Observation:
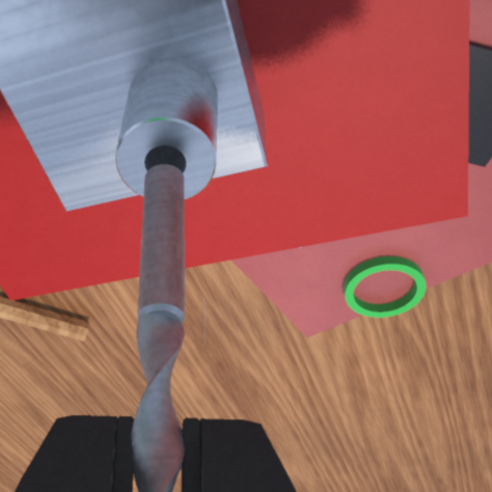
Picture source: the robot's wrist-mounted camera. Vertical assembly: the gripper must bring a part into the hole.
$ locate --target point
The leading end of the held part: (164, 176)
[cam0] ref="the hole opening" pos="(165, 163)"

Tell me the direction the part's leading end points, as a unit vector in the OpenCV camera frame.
[0.03, -0.79, 0.61]
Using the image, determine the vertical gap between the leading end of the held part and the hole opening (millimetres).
4 mm
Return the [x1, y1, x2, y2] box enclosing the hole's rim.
[144, 145, 186, 180]
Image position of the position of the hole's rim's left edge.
(144, 160)
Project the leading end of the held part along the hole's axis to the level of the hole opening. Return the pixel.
(166, 164)
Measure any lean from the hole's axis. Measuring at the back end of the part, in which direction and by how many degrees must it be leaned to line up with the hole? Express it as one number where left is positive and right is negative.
+4°
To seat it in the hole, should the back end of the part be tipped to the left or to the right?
left
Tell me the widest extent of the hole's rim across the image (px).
42 px
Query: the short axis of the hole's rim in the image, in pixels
35 px
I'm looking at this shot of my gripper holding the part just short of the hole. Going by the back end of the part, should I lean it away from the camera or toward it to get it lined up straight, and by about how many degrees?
Toward the camera, 6°
